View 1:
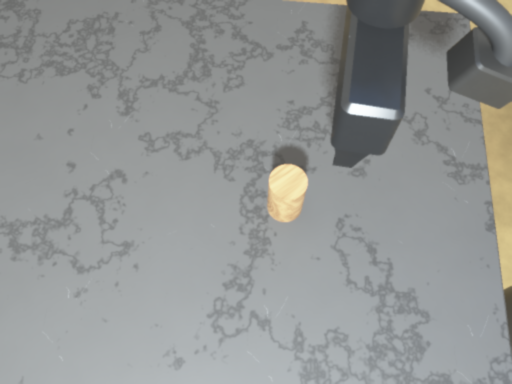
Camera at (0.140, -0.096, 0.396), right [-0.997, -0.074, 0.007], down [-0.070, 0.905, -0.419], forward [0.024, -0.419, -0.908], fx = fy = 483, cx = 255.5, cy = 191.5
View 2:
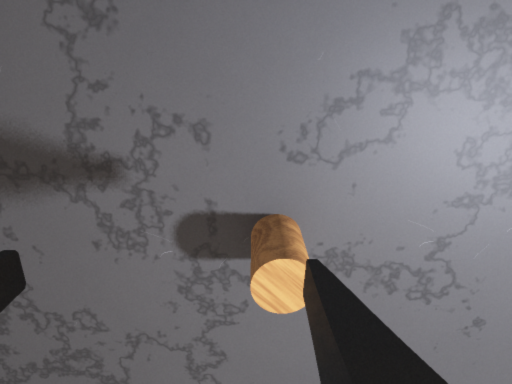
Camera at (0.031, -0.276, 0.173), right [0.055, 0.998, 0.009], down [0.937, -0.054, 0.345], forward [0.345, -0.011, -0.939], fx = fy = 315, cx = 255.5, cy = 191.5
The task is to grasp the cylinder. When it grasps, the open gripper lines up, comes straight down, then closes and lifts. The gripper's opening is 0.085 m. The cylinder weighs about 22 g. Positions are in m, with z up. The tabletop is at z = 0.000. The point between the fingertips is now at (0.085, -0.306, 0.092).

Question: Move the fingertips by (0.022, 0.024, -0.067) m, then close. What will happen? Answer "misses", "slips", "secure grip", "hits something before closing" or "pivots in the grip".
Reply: slips
